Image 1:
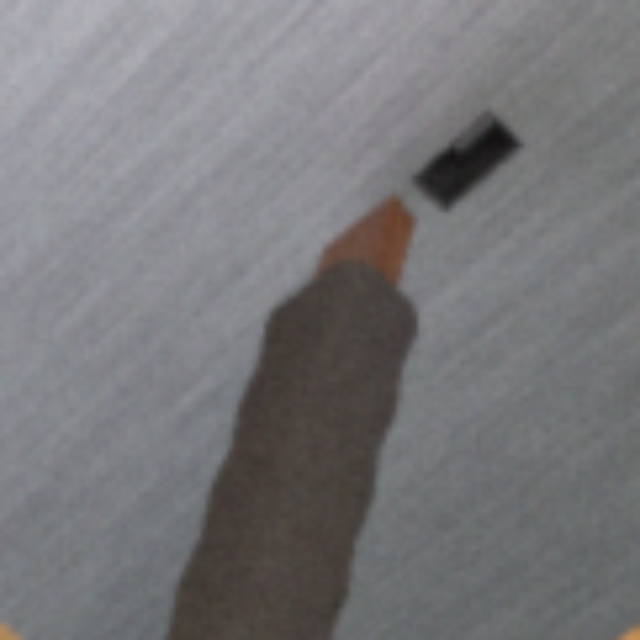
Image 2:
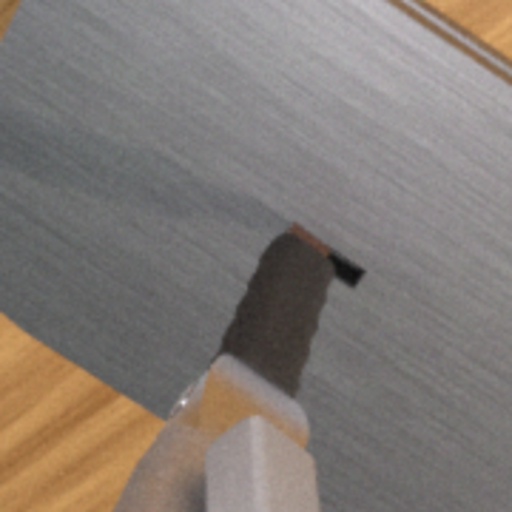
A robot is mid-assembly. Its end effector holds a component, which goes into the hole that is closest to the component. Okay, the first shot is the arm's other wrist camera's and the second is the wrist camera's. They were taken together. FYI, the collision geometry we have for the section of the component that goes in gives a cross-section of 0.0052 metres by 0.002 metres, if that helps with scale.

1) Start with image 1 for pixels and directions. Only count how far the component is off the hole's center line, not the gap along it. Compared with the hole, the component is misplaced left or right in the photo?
Left

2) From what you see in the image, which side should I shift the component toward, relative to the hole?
The right

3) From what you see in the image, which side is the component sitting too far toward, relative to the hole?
The left

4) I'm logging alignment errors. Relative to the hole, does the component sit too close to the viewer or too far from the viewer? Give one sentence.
It sits too far from the viewer.
